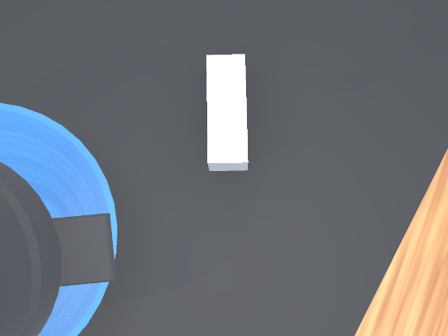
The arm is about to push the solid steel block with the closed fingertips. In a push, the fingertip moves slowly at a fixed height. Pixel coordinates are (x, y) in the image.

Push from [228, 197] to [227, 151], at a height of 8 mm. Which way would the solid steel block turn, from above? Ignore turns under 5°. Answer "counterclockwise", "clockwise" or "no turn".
no turn
